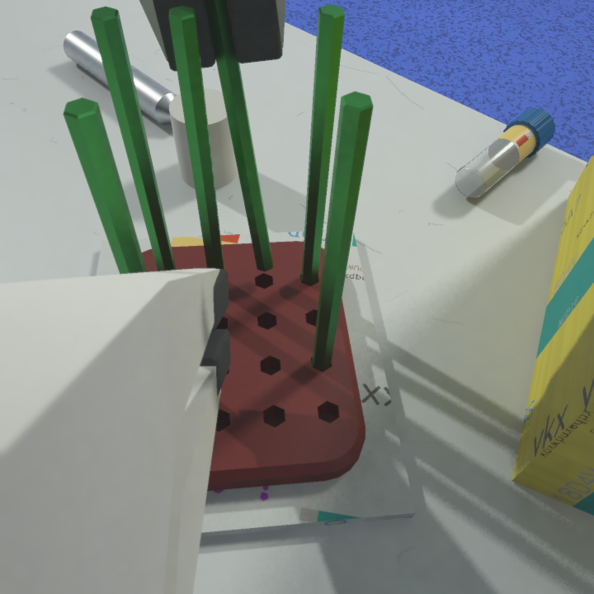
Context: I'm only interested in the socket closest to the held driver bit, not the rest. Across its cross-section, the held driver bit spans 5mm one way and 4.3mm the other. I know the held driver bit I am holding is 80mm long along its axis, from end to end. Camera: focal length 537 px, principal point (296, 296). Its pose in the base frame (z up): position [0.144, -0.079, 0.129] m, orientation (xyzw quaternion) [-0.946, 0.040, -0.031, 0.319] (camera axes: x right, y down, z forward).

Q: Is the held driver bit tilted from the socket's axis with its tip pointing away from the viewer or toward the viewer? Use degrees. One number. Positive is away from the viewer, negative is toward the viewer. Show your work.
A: If it were straight, the held driver bit would be seen about 41° from end-on
It's seen about 51° from end-on
Its top leans 51 - 41 = 10° away from the viewer, so its tip points toward the viewer
Answer: -10
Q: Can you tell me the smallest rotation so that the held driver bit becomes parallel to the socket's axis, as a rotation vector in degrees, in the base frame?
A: [11, 7, 0]
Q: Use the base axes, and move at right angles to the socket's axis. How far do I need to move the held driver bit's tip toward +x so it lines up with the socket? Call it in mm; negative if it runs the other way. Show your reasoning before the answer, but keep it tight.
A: Move to the right ≈ -0.4 mm, along [1.00, -0.04, 0.00]
Move away from the viewer ≈ -0.6 mm, along [0.04, 1.00, 0.00]
x: -0.4 × 1.0 + -0.6 × 0.04 = -0.4 mm
Answer: -0.4
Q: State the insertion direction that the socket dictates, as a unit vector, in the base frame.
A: [0.00, 0.00, -1.00]
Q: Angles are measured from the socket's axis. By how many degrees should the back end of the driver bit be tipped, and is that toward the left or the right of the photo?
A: 7°, toward the right.
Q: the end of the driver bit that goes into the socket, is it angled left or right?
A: right
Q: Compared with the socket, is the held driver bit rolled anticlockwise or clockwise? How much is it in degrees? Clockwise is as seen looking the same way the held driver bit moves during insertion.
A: Clockwise, 3°
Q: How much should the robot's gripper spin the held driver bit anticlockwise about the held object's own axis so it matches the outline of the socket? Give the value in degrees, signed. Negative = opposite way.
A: 3
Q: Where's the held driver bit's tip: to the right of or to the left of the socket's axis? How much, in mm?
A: Right, 0.4 mm
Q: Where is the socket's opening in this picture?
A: (264, 280)
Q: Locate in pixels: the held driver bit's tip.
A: (265, 266)
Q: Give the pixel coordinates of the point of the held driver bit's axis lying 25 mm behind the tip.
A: (250, 187)
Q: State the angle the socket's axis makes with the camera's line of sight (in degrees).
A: 39°
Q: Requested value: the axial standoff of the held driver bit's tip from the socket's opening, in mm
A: 5.4 mm
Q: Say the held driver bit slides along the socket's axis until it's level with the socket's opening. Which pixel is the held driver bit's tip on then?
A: (265, 279)
